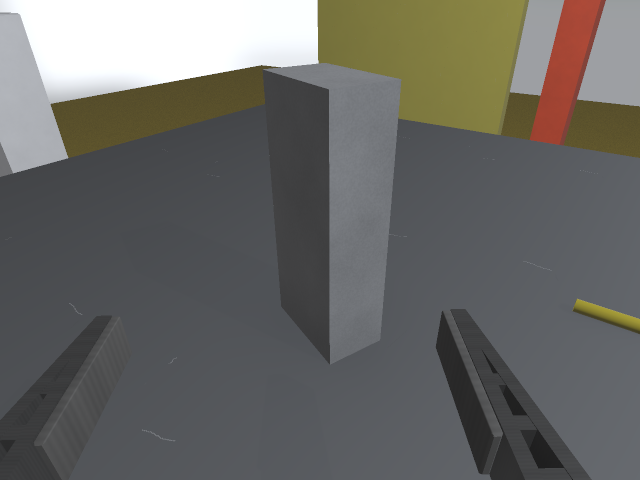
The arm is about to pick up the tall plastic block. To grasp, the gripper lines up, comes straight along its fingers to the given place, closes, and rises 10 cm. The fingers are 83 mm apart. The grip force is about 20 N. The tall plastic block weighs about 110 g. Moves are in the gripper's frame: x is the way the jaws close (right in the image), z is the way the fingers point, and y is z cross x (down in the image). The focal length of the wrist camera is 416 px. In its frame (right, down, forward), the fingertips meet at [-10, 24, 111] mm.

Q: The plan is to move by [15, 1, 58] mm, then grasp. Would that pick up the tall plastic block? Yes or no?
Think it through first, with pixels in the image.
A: Open fingertips: [225, 229] and [438, 225]
Their height above the table: 53 mm
Way in: clear.
The fingers overlap it by 20 mm from their tips.
Width at the pads: 33 mm
Once gripped, the pads press on it about 10° from head-on.
Weight: about 110 g
Center of mass: [327, 219]
The pads can hold that.
Answer: Yes
